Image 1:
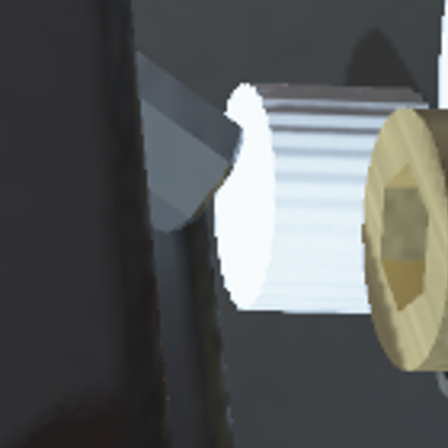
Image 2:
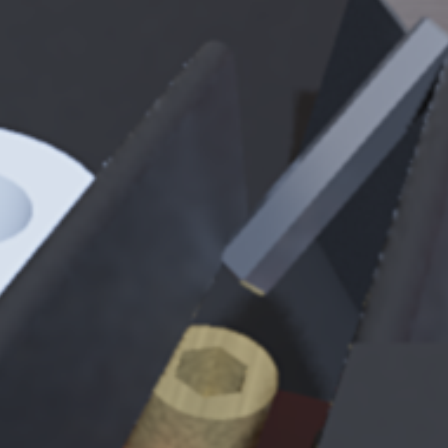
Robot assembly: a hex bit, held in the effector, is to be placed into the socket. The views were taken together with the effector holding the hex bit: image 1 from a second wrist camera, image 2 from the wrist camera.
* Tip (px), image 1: (210, 186)
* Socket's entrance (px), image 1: (403, 237)
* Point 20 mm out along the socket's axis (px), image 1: (48, 226)
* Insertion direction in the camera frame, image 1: [1.00, 0.04, 0.08]
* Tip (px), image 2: (239, 274)
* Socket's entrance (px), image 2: (211, 371)
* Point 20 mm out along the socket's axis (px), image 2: (258, 223)
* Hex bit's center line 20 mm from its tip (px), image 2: (362, 133)
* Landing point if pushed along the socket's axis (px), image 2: (216, 346)
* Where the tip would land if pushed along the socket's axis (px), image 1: (384, 191)
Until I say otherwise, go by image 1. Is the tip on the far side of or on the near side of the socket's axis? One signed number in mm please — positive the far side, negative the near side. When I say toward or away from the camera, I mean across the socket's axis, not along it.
3.2
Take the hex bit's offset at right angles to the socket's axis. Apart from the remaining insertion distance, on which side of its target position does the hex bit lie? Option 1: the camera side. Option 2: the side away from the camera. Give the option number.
2
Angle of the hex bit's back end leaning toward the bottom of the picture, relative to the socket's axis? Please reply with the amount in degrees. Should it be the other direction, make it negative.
-34
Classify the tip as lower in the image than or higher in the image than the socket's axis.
Higher
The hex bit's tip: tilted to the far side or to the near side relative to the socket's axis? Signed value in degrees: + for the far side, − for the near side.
-1
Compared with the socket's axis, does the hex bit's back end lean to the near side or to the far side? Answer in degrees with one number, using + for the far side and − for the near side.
1
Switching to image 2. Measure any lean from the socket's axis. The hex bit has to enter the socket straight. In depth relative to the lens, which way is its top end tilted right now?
Away from the lens
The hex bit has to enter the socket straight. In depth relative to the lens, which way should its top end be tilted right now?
Toward the lens
